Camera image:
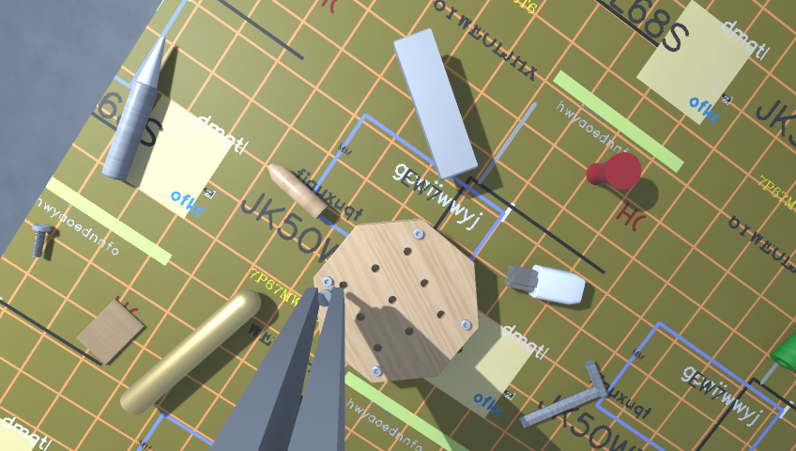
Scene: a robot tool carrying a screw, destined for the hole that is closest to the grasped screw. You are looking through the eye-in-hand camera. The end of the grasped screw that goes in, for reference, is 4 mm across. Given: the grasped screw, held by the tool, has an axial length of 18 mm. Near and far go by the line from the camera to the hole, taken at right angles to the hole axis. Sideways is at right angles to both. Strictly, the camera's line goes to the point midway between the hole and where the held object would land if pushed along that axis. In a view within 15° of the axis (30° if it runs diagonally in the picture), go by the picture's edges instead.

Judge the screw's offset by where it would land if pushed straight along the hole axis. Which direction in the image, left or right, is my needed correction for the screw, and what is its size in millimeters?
Right, 4.1 mm
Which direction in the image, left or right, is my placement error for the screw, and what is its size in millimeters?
Left, 4.1 mm
